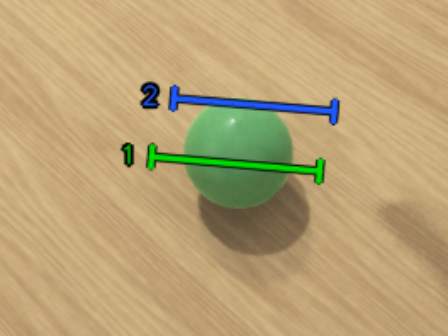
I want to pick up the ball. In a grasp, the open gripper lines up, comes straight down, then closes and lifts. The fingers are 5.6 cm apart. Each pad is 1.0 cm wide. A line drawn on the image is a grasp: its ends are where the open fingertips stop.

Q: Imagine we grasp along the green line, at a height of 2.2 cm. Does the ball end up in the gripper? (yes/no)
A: yes
